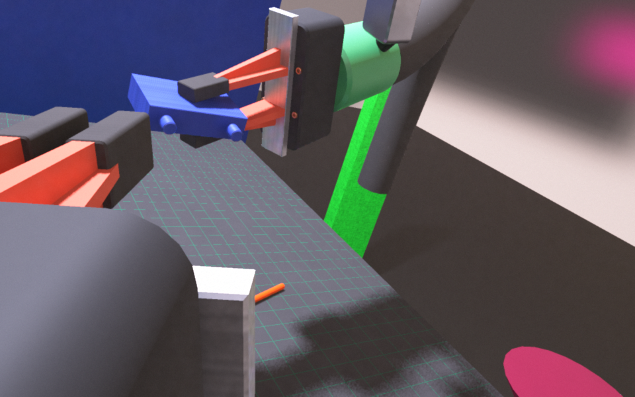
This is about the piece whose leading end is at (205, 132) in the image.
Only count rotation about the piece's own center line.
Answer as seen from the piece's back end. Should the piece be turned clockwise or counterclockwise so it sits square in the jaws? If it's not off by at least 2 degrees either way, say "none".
Clockwise

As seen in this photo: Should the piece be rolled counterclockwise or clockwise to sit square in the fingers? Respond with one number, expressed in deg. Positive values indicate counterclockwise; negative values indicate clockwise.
15

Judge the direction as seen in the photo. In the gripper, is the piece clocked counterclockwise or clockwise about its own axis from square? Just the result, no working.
Clockwise

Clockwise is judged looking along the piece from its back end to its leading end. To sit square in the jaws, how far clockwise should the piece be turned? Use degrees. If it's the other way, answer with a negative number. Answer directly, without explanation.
15
